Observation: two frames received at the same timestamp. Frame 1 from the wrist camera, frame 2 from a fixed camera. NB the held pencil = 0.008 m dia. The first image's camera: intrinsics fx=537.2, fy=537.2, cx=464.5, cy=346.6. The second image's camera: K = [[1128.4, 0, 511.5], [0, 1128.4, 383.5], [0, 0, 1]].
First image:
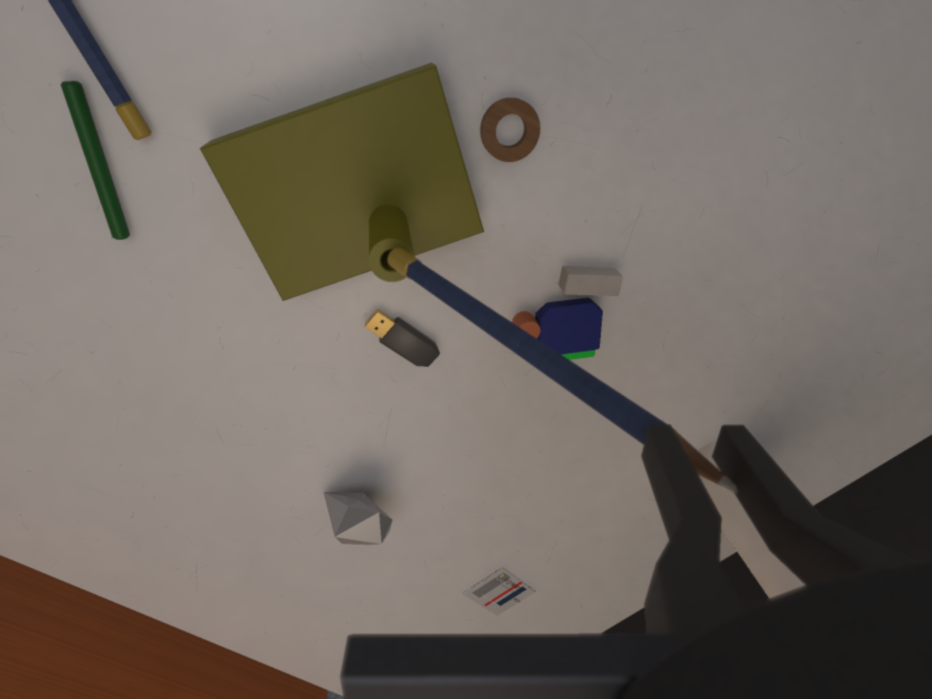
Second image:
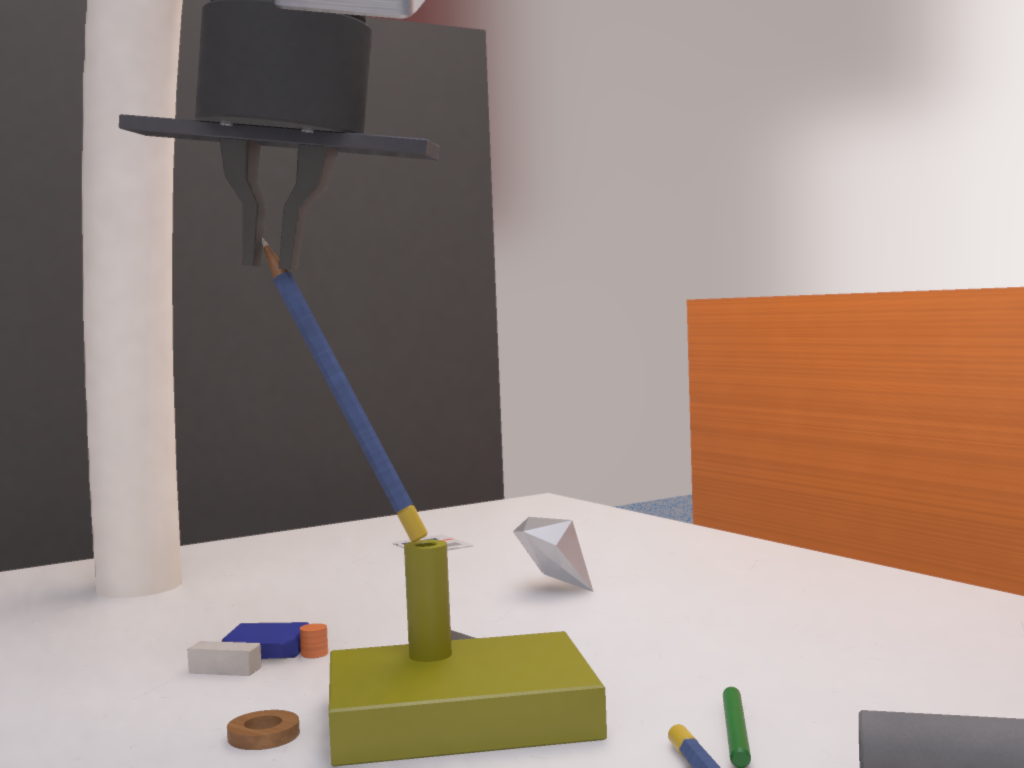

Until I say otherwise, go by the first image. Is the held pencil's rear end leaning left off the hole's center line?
No
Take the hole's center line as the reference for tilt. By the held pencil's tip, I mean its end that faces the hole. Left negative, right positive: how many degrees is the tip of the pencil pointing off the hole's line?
-26°
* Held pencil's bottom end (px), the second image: (420, 539)
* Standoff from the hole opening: 2.8 mm
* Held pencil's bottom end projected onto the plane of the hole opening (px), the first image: (395, 254)
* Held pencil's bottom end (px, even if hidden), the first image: (395, 257)
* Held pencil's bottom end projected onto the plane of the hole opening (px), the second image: (420, 545)
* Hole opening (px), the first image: (392, 260)
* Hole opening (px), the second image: (425, 544)
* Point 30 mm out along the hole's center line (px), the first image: (395, 292)
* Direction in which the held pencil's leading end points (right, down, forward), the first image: [-0.58, -0.45, 0.68]
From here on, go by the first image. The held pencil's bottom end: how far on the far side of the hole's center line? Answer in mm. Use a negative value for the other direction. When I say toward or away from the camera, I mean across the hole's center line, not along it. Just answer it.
-2.4
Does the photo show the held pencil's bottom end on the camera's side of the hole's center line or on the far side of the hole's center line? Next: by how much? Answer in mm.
Camera's side, 2.4 mm
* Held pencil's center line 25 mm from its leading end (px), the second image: (392, 485)
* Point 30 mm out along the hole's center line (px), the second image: (422, 473)
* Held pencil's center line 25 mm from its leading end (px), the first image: (430, 280)
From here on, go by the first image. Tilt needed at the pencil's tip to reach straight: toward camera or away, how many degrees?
Away, 4°
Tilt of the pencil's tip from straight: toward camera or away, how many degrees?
Toward, 4°
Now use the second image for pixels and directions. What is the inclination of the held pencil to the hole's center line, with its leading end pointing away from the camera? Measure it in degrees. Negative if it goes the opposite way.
-9
